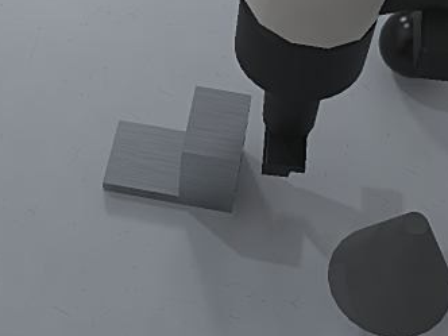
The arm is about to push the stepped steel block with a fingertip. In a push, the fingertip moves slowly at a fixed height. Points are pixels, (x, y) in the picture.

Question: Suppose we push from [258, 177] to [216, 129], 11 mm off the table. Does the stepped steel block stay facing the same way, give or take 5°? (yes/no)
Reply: no
